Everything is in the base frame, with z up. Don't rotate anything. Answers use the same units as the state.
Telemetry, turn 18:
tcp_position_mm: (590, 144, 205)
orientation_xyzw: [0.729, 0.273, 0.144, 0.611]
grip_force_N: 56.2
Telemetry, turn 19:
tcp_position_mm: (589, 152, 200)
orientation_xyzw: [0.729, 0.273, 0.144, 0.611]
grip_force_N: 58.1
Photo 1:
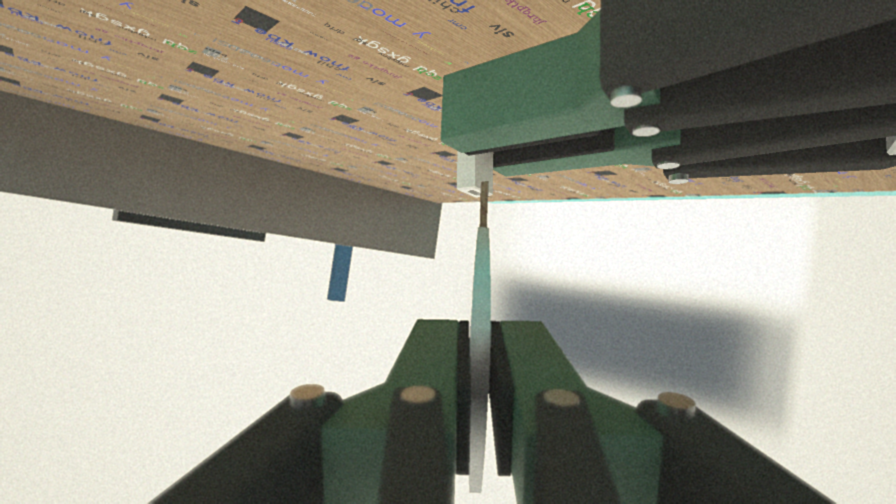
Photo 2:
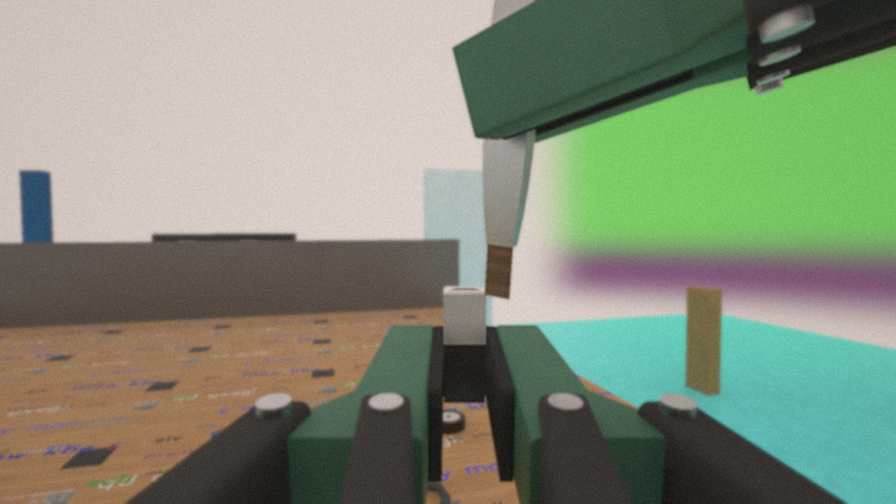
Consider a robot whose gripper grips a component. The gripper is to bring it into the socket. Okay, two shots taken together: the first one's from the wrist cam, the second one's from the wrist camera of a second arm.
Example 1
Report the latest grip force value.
58.1 N

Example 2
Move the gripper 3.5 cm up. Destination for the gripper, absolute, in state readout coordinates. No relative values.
(589, 152, 235)

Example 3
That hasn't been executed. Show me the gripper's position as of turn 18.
(590, 144, 205)

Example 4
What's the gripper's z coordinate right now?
200
